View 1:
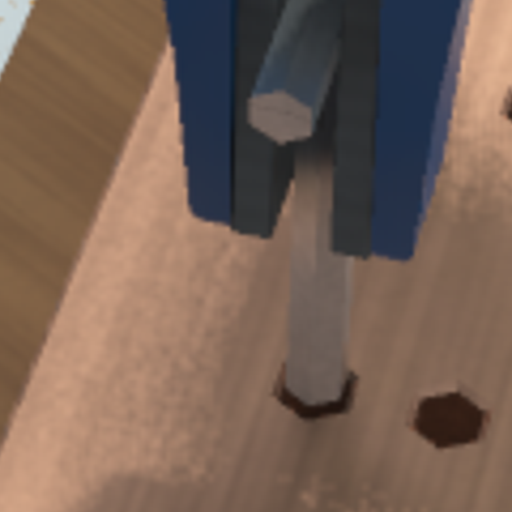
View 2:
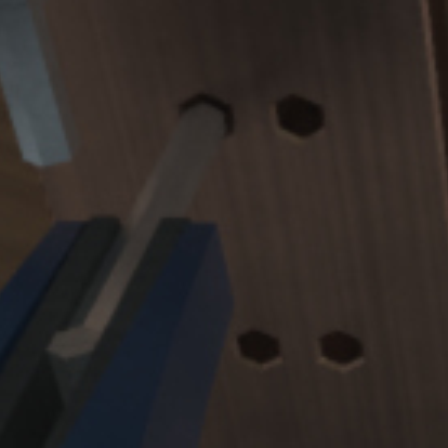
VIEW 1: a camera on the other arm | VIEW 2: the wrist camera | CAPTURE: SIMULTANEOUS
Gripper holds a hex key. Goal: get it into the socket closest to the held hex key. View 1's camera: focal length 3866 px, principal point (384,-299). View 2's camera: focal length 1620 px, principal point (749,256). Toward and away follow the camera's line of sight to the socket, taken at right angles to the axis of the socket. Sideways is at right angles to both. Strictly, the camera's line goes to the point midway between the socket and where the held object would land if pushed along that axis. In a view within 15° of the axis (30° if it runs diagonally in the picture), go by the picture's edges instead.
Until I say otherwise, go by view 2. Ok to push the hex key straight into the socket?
Yes. It's lined up and straight, so slide it straight in.
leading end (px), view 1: (316,384)
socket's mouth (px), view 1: (316,386)
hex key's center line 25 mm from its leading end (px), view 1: (331,64)
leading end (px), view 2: (206,119)
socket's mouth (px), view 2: (207,118)
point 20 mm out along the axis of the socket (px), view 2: (134,258)
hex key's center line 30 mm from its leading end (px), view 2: (89,345)
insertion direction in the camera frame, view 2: [0.00, -0.59, 0.81]
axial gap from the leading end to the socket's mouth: 0.2 mm
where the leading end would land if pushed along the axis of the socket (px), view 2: (207,118)
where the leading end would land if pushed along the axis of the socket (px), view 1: (316,386)
